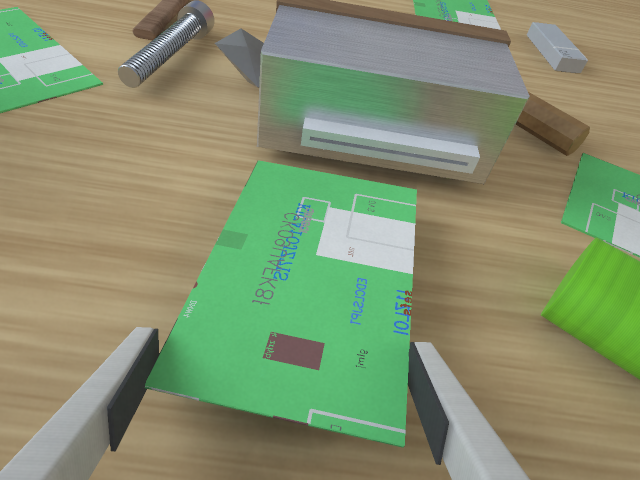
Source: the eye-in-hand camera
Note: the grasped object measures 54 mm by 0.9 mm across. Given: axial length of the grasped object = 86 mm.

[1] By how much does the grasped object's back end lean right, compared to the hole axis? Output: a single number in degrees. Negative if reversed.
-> -5
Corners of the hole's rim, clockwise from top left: (312, 136), (466, 162), (464, 165), (312, 140)
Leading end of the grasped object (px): (336, 175)
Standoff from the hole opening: 9.2 mm
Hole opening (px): (389, 151)
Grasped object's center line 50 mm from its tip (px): (306, 285)
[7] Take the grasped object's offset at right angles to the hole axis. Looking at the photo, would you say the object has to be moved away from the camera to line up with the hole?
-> No
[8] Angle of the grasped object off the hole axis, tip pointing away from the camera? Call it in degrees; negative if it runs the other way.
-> +4
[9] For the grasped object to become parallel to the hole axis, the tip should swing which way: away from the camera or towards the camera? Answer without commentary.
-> Towards
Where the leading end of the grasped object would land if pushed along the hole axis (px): (338, 158)
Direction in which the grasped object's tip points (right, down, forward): [0.19, -0.67, 0.72]
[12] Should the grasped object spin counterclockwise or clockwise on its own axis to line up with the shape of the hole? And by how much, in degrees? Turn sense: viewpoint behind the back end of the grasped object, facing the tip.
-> Clockwise, 3°
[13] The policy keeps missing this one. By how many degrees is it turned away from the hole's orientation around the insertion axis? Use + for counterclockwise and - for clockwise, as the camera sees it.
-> 3°
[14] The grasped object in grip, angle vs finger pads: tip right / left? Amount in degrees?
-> Right, 10°
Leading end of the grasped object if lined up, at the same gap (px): (389, 168)
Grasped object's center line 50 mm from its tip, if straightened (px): (323, 295)
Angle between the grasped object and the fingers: 27°
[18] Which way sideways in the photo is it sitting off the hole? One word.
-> left
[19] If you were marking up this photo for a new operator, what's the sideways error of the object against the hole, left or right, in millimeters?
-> Left, 17.4 mm
